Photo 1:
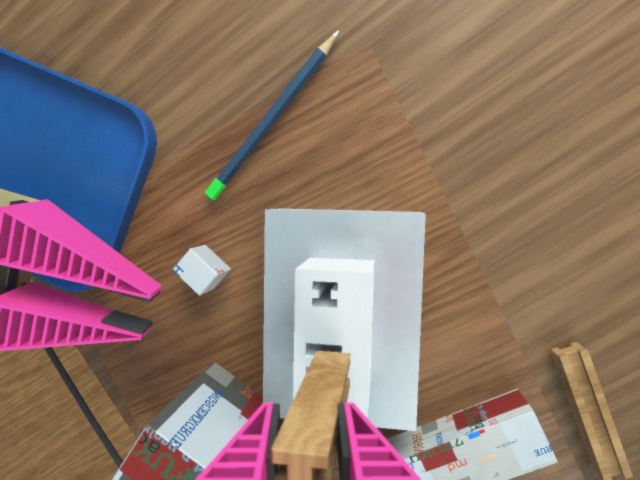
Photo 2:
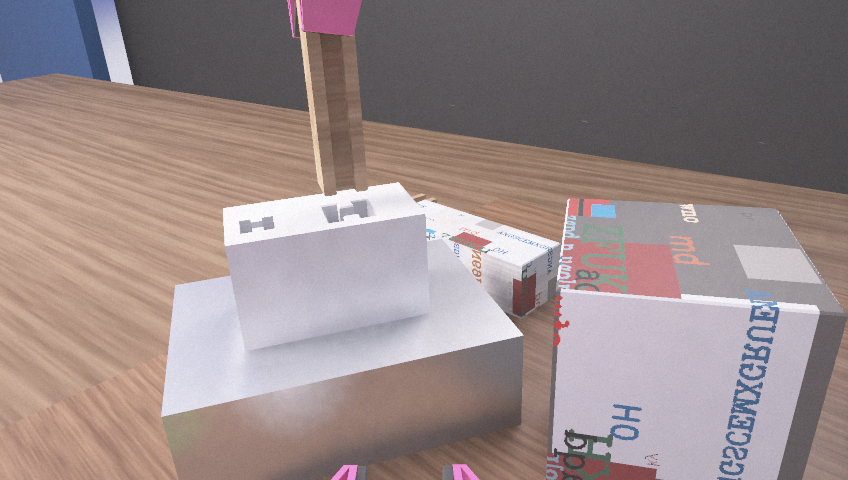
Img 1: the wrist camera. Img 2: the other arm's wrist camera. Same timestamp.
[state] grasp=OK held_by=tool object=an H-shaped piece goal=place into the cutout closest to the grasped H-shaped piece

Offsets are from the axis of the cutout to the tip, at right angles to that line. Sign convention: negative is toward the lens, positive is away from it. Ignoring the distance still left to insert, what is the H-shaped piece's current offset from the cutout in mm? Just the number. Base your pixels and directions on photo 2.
5.6
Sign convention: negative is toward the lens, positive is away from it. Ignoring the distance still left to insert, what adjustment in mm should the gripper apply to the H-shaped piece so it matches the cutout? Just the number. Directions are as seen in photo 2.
-5.6
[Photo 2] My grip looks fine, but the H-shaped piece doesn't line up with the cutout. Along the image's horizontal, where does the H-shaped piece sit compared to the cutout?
To the left of it.
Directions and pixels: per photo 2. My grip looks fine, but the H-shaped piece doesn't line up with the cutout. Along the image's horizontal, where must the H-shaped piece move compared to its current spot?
To the right of it.
